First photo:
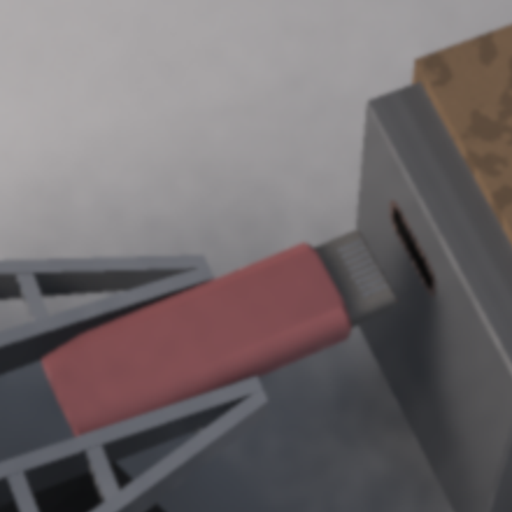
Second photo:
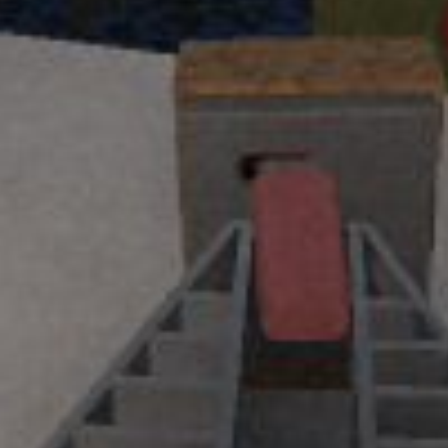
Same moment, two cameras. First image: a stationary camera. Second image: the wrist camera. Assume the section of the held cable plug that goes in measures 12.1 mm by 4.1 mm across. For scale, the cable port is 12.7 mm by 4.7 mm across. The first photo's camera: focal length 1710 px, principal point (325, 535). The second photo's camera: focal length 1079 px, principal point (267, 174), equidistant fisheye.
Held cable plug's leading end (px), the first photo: (376, 269)
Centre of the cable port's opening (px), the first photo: (412, 248)
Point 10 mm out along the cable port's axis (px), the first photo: (346, 273)
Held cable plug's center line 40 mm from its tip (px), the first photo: (102, 384)
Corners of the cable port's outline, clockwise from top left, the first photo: (394, 202), (434, 276), (431, 294), (392, 220)
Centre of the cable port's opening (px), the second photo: (274, 167)
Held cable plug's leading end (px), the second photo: (290, 168)
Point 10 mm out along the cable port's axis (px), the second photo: (274, 194)
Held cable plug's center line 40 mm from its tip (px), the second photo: (303, 298)
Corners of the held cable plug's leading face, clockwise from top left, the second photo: (257, 158), (324, 158), (323, 178), (256, 178)
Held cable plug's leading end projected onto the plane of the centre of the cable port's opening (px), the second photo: (290, 150)
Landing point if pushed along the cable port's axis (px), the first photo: (424, 250)

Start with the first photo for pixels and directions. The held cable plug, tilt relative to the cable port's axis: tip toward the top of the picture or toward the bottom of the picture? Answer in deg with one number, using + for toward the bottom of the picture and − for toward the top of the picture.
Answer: -2

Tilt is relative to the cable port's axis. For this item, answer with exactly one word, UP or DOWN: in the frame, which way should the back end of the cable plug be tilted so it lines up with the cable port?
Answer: UP

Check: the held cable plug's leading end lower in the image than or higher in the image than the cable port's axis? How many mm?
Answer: Lower, 0.8 mm

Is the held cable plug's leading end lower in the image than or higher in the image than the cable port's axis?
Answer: Lower

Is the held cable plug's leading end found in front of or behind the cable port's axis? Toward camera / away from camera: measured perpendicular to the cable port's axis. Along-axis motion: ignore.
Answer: In front

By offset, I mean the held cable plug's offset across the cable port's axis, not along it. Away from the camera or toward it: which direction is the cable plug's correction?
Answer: Away from the camera.

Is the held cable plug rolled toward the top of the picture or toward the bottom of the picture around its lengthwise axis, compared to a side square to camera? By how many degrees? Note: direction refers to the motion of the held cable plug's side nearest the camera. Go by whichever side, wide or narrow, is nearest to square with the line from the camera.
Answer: Up, 24°
